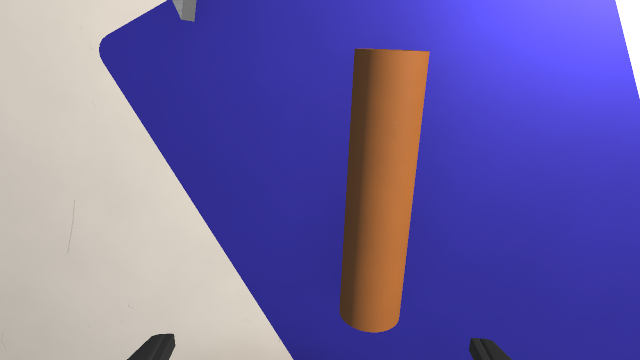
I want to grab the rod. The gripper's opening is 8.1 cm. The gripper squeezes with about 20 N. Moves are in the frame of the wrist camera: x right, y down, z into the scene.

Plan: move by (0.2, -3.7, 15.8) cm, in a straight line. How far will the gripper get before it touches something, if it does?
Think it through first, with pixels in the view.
Path of the gripper's tip: (322, 341) to (323, 192)
Height above the table: 15.2 cm to -1.0 cm
After 11.6 cm, a finger hits the rod at (397, 211).
Answer: About 11.6 cm

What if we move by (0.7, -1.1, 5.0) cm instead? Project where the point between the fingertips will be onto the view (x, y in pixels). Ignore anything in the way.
(340, 265)
